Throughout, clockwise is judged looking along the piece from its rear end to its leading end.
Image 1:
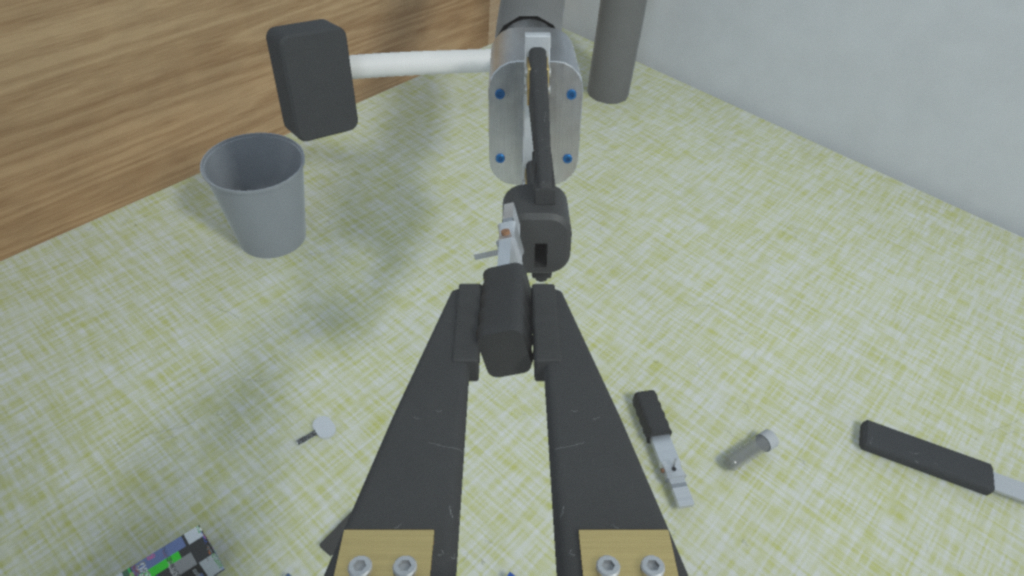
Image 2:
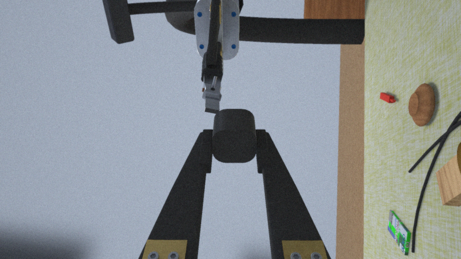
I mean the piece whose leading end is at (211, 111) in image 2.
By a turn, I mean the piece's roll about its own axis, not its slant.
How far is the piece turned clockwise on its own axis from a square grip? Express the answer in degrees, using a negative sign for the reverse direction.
-14.9
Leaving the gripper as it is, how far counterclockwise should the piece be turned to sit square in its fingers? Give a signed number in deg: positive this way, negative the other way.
-14.9
